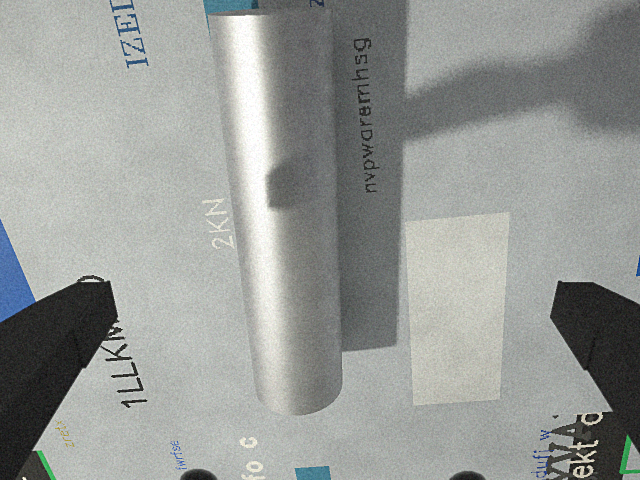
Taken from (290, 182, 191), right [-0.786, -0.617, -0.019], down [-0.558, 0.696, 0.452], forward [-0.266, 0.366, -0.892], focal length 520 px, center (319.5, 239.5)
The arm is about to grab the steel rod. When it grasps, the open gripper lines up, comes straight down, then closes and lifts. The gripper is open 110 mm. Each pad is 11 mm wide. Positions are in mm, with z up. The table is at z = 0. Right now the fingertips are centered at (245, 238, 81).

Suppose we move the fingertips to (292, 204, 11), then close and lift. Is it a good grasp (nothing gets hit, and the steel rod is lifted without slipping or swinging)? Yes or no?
No

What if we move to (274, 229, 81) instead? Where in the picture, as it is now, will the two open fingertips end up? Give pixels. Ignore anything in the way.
(19, 206) and (498, 204)

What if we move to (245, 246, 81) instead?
(100, 318) and (529, 319)

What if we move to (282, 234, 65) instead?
(16, 177) and (443, 175)

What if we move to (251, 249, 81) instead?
(70, 314) and (500, 315)

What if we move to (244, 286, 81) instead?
(37, 411) and (421, 413)

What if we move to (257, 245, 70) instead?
(75, 268) and (483, 267)
